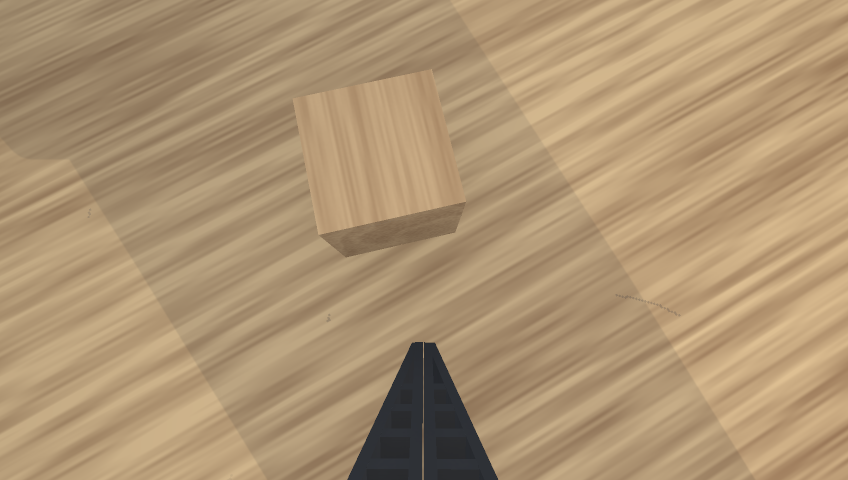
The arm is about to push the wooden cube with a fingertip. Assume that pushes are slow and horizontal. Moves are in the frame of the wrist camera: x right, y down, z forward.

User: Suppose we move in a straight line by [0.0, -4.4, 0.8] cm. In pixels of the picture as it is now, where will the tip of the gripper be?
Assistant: [423, 210]

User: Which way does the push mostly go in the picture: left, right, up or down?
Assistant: up

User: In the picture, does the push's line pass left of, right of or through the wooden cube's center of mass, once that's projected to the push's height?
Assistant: Right of it

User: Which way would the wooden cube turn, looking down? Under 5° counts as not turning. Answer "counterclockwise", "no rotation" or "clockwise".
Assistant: counterclockwise

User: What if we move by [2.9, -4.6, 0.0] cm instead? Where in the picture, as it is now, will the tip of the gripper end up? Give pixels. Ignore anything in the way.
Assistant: [518, 201]
